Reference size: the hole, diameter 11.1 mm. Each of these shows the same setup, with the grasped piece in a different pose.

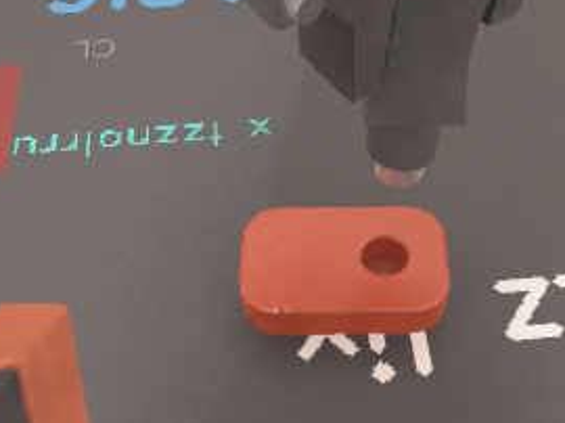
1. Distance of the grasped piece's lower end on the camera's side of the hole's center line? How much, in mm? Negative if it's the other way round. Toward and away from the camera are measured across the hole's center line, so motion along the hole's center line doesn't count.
-5.8

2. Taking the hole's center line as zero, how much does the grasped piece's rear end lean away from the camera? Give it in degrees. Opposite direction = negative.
2

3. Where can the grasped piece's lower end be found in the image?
[398, 169]

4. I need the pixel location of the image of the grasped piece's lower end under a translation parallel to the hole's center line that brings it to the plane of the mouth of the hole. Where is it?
[392, 235]

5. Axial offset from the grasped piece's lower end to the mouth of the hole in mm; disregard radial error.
23.4 mm

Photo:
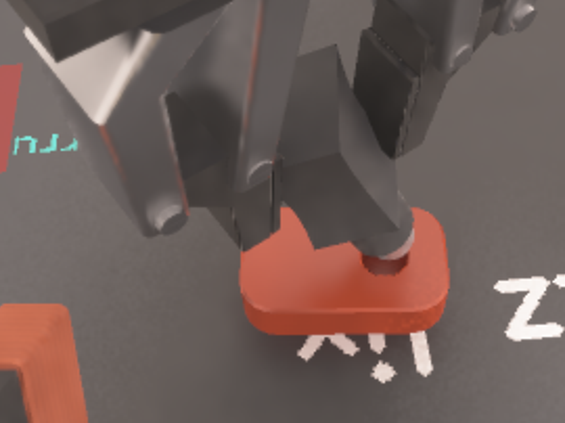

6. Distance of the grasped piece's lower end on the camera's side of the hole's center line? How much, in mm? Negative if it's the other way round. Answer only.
-1.3

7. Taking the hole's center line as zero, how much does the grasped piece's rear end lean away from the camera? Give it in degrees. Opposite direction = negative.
-12

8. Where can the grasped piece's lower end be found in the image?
[392, 239]

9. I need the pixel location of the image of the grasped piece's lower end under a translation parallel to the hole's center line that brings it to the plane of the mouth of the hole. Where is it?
[391, 251]

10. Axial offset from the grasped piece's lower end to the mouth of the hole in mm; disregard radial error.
4.5 mm

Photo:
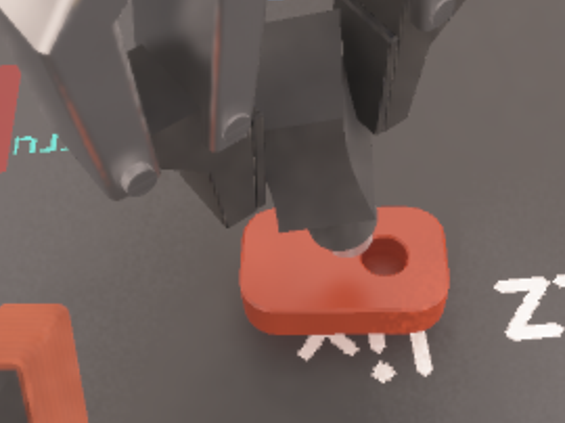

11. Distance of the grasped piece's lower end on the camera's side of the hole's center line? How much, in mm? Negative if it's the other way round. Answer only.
4.4

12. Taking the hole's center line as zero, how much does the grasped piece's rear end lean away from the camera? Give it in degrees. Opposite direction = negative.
-7

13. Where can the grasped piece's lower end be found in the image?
[349, 237]

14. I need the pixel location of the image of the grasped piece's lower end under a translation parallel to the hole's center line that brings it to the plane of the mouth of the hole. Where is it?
[348, 268]

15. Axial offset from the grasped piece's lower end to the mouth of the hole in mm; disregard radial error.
12.0 mm
